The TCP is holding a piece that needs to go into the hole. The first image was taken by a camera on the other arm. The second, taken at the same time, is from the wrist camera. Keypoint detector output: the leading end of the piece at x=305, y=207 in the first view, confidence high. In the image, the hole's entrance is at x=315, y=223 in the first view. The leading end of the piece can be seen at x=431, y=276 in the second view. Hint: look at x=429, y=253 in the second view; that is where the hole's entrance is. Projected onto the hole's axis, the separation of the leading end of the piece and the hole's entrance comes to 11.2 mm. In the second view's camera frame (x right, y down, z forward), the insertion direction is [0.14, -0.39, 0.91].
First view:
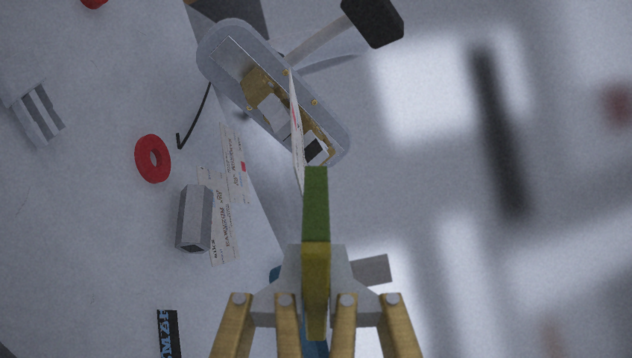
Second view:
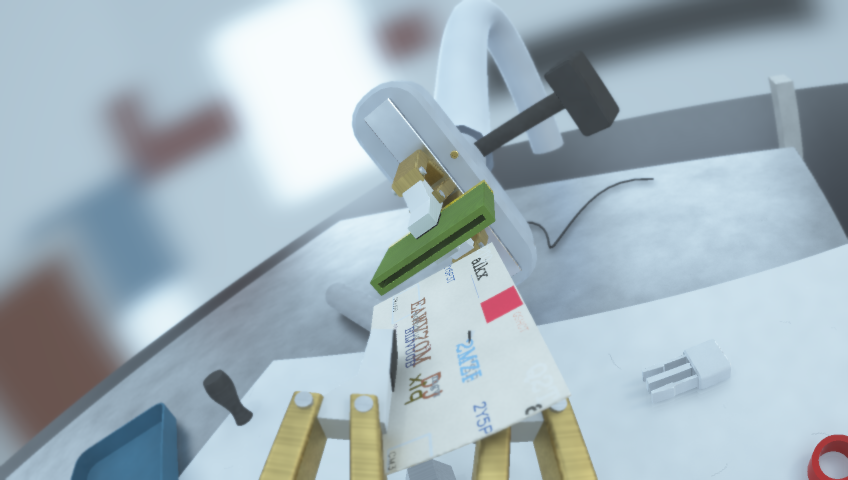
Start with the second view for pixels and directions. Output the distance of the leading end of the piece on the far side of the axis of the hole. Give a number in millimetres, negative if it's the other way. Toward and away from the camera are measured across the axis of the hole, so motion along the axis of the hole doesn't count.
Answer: 3.5

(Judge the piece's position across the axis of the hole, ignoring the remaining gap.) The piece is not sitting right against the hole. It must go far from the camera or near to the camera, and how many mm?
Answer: Near to the camera, by 3.5 mm.

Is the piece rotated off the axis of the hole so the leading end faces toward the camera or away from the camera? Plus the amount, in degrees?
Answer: Away, 4.7°

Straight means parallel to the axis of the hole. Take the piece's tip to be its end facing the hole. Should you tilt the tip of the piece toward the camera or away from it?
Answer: toward

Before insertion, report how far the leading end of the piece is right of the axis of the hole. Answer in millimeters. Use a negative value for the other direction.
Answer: 3.6

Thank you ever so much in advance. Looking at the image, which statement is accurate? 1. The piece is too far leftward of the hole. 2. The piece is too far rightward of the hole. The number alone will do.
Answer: 2

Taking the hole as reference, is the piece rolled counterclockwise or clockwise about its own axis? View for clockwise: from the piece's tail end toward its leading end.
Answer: Clockwise

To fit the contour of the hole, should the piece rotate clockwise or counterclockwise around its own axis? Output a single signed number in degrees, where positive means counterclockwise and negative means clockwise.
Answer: 8.3

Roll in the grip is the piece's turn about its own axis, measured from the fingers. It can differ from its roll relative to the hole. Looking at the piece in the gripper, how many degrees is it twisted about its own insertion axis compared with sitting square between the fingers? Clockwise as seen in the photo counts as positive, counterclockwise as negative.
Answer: -30.4°

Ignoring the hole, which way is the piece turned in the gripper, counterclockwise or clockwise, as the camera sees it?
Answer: It's turned counterclockwise in the gripper.
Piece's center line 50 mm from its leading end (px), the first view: x=299, y=137
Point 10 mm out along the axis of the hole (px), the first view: x=315, y=208
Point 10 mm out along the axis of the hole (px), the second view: x=425, y=264
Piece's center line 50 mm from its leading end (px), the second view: x=442, y=352
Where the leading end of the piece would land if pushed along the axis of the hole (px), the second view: x=435, y=263
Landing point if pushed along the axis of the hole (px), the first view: x=304, y=224

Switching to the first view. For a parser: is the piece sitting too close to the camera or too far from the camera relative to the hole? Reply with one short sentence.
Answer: It is too far from the camera.

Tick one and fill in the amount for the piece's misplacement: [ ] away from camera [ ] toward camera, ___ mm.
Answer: Away from camera, 0.8 mm
